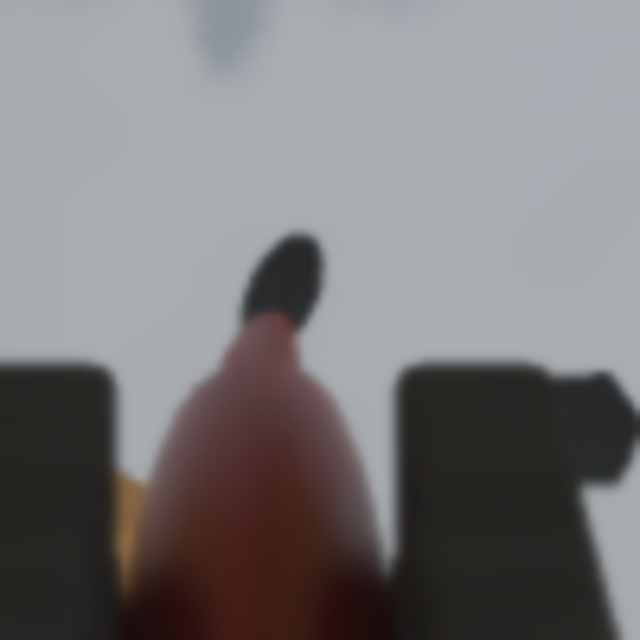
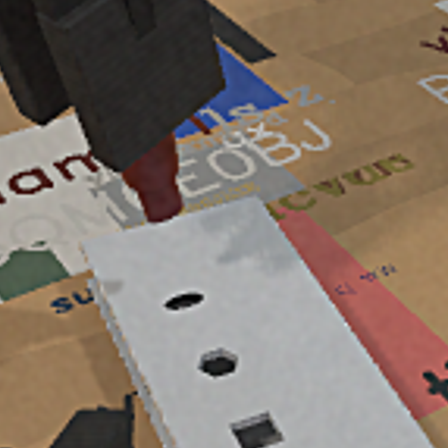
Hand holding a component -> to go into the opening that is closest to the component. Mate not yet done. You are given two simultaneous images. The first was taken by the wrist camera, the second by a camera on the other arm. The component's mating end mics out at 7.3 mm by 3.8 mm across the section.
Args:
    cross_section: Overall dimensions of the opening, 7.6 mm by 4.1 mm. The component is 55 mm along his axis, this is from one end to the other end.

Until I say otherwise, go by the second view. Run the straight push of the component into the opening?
Not yet. Swing the component's tail end 8° right and 10° to the far side, pivoting on its leading end. Twist it 5° clockwise, as seen from its tail end. Move the component 1 mm right. Then guide it straight in.

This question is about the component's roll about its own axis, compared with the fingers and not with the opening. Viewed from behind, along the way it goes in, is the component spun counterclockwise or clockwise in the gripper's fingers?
clockwise

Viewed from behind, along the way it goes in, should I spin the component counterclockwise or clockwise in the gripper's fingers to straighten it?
counterclockwise
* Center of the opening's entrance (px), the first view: [282, 294]
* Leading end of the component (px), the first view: [255, 375]
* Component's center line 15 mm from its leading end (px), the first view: [255, 496]
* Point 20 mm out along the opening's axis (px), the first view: [264, 348]
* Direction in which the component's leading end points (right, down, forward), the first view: [0.00, -0.31, 0.95]
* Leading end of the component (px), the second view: [165, 213]
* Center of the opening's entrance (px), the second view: [184, 301]
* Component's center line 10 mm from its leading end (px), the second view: [152, 173]
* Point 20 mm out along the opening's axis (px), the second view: [172, 218]
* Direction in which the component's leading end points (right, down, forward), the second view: [0.06, 0.57, 0.82]
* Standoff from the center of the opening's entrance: 22 mm
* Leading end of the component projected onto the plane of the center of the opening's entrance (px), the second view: [178, 303]
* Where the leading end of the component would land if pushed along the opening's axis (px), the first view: [275, 313]

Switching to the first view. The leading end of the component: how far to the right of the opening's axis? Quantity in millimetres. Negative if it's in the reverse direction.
0
